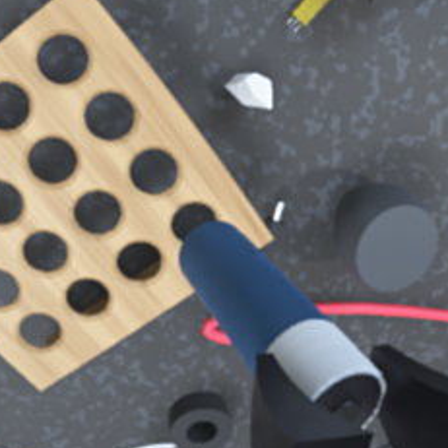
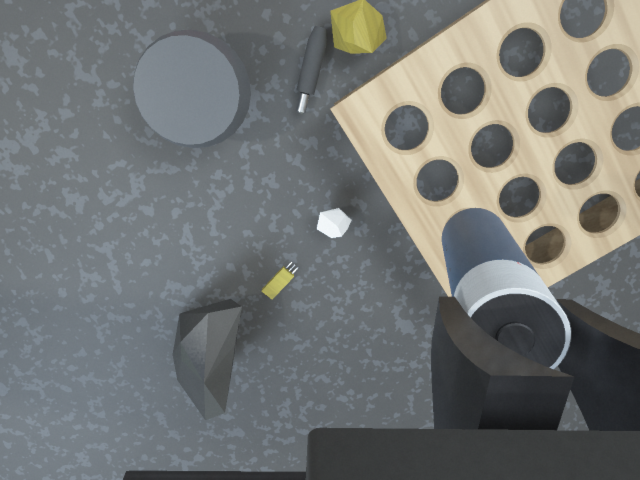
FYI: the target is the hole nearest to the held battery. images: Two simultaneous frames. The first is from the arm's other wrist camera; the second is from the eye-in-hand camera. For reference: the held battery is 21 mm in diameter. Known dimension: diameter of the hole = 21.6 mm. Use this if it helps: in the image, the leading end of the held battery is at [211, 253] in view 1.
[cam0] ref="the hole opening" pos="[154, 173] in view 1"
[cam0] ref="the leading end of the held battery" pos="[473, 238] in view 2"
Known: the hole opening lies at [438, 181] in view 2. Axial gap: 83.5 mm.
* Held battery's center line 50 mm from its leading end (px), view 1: [295, 353]
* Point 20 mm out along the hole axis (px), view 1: [158, 188]
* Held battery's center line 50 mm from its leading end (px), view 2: [498, 297]
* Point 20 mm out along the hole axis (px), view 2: [450, 190]
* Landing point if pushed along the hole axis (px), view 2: [417, 185]
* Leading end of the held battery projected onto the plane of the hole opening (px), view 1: [178, 168]
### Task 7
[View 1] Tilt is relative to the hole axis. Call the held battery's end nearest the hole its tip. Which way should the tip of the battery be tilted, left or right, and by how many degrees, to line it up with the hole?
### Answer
Right, 12 degrees
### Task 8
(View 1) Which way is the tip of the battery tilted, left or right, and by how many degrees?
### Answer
Left, 12 degrees
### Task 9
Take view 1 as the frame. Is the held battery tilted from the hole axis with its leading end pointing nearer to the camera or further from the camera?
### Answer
Nearer
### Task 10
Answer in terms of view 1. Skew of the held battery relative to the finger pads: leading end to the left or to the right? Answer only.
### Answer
Left
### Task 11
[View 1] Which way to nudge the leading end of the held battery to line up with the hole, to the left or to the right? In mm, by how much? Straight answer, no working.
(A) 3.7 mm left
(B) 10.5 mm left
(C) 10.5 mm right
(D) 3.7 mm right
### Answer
B
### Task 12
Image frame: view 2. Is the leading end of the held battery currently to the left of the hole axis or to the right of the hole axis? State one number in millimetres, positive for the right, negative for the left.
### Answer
-10.4
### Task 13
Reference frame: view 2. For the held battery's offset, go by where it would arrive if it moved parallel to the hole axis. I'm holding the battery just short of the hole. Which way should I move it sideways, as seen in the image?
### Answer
Right.
